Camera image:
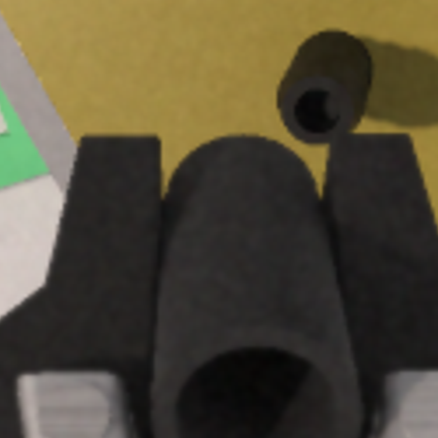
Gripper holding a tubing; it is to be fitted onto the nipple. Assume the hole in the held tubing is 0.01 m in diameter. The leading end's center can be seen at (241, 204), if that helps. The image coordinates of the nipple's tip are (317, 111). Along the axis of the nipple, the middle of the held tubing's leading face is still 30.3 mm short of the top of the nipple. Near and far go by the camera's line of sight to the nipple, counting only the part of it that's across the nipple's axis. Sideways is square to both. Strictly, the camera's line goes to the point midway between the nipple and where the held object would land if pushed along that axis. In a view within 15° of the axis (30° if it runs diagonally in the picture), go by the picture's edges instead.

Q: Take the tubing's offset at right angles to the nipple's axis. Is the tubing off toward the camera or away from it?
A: away

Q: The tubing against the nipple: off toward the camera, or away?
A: away

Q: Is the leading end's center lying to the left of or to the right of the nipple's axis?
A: left

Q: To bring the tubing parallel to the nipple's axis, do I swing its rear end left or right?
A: left

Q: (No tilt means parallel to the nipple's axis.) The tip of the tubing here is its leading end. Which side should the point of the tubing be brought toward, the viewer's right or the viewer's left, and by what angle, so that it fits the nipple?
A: The viewer's right, 12°

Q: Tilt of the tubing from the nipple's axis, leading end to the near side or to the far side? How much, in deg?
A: near side, 3 deg

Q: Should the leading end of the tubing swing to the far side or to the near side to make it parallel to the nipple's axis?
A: far side
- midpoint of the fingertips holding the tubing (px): (242, 186)
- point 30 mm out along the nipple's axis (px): (284, 199)
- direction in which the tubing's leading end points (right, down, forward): [0.01, -0.40, 0.92]
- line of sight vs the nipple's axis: 15 deg
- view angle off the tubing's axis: 25 deg
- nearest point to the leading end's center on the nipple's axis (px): (284, 200)
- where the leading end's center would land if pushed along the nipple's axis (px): (283, 114)
